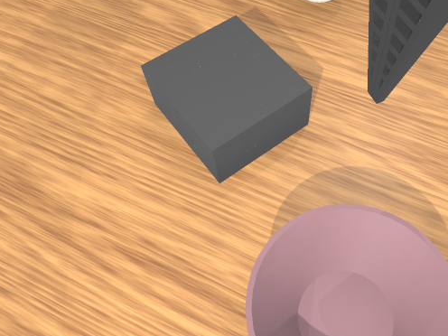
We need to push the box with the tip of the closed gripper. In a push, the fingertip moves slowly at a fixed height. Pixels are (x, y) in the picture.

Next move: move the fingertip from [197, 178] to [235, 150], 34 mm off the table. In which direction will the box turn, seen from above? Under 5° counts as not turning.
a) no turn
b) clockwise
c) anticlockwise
c
